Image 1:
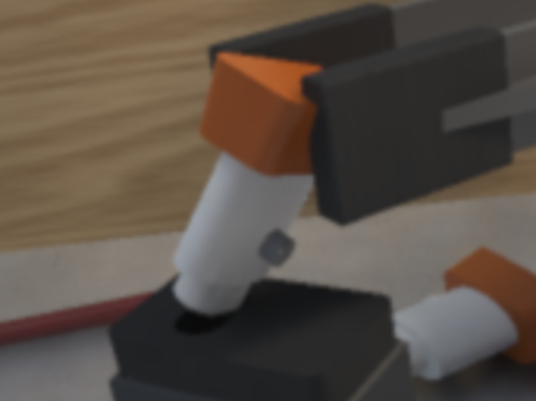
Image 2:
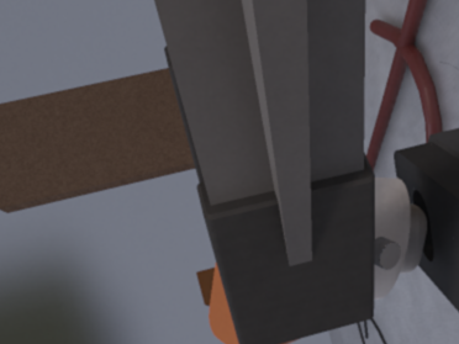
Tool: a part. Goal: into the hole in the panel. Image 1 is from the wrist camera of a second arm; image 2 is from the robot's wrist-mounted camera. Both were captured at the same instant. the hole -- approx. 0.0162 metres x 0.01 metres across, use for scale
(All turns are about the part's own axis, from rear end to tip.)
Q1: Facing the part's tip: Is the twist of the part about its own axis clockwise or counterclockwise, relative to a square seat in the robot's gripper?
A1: Clockwise
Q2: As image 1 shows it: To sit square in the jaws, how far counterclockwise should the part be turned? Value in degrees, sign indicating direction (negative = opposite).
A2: -31.1
